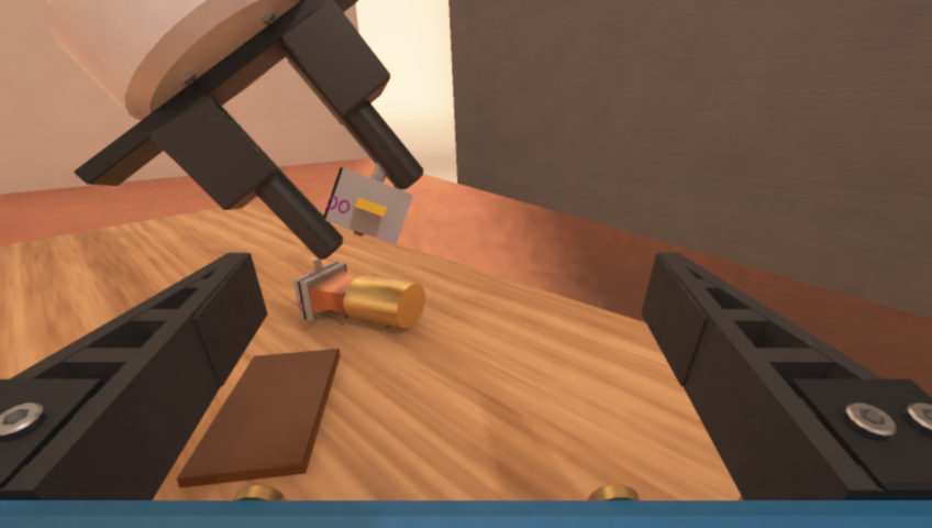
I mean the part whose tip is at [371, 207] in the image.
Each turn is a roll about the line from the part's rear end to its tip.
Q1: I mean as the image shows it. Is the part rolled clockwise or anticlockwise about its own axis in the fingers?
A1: anticlockwise
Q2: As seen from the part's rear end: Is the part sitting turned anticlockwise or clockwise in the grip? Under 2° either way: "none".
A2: clockwise
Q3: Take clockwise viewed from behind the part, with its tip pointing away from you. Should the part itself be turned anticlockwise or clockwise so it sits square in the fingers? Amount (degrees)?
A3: anticlockwise, 29.7°
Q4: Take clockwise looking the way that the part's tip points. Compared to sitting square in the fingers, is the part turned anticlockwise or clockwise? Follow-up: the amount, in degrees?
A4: clockwise, 29.7°
